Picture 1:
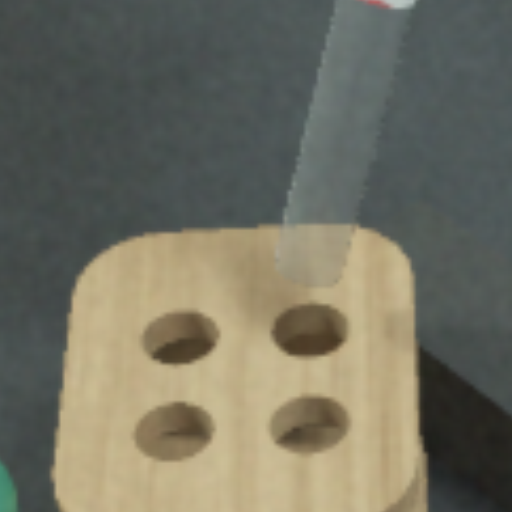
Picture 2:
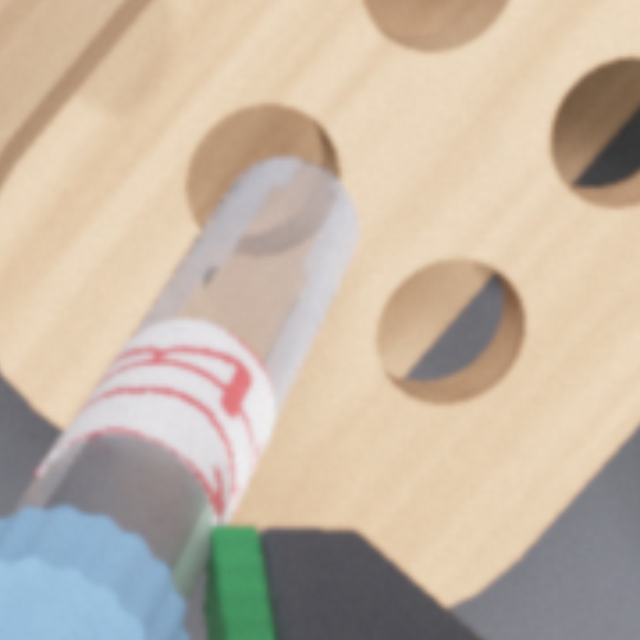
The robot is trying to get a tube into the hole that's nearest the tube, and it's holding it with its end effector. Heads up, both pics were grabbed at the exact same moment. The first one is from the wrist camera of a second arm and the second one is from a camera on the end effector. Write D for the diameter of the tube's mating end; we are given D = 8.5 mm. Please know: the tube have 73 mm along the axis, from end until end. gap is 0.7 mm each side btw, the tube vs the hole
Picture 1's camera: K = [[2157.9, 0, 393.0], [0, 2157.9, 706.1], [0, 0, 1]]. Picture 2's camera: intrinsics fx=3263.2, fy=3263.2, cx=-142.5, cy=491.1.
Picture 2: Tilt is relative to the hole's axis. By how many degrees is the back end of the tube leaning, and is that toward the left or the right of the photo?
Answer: 22°, toward the left.
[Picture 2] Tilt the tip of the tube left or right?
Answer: Left
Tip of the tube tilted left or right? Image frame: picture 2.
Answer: Right
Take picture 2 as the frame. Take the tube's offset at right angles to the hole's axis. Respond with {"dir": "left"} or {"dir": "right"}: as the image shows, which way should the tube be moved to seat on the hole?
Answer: {"dir": "right"}
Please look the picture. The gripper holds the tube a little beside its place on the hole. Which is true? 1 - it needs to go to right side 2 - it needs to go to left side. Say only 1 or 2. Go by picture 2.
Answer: 1
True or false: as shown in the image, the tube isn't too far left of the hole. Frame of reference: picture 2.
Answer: False
